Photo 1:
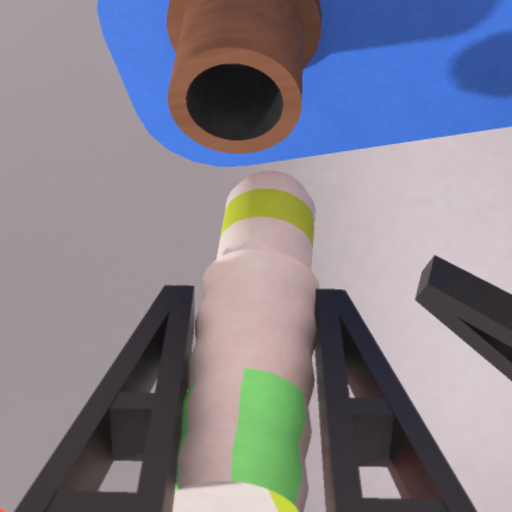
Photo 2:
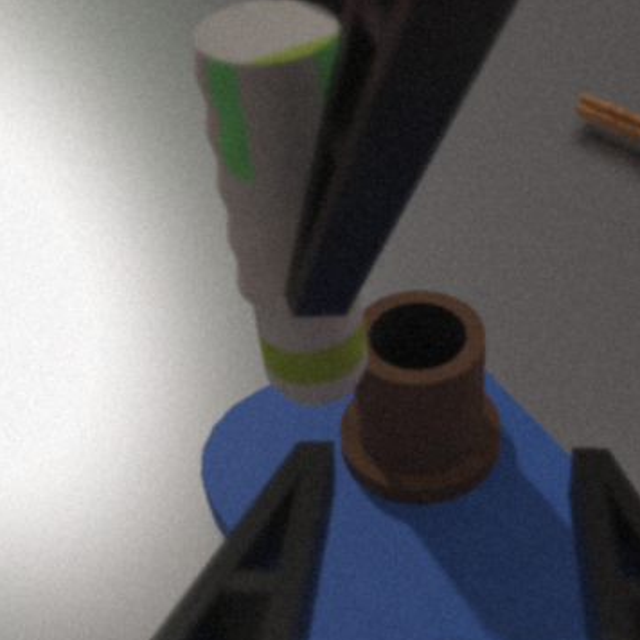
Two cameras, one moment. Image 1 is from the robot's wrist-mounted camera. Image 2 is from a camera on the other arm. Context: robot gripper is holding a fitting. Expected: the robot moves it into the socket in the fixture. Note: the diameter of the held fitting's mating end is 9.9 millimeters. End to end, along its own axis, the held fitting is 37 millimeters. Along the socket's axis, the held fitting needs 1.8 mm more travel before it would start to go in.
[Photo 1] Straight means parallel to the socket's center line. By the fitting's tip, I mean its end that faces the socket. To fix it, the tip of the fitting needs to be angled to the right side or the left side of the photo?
It needs to be angled to the left side.
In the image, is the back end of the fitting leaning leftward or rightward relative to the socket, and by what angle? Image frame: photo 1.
Leftward, 2°
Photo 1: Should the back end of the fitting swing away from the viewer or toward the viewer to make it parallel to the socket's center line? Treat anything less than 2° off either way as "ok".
ok
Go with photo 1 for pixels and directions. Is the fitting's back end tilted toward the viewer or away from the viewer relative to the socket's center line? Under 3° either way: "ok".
ok
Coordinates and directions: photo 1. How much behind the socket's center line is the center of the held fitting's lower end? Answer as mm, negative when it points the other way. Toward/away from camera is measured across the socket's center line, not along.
+11.3
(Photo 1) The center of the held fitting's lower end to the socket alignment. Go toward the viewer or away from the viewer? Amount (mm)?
Toward, 11.3 mm
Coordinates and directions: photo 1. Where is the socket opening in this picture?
[234, 103]
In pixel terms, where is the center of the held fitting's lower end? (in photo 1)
[272, 196]
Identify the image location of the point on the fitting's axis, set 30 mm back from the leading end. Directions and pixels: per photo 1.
[243, 436]
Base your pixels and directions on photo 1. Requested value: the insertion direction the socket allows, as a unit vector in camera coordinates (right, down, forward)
[0.05, -0.66, 0.75]
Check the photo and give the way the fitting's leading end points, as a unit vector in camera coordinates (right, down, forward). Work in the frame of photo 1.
[0.09, -0.67, 0.73]
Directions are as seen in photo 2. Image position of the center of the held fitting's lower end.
[318, 377]
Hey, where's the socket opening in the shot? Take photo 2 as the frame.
[417, 335]
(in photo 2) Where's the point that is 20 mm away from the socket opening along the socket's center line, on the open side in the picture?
[413, 179]
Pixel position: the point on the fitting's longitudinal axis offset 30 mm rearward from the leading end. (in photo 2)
[278, 110]
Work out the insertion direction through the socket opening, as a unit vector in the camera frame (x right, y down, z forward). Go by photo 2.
[0.00, 0.76, 0.66]
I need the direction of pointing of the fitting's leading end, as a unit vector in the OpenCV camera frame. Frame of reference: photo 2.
[0.03, 0.78, 0.63]
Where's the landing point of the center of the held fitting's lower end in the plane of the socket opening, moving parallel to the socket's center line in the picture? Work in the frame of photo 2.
[320, 390]
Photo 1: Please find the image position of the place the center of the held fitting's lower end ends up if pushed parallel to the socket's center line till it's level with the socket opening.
[272, 185]
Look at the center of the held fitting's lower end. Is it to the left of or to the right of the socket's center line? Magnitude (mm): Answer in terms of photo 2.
Left, 10.3 mm
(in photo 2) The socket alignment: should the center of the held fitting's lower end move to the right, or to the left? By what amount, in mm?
Right, 10.3 mm
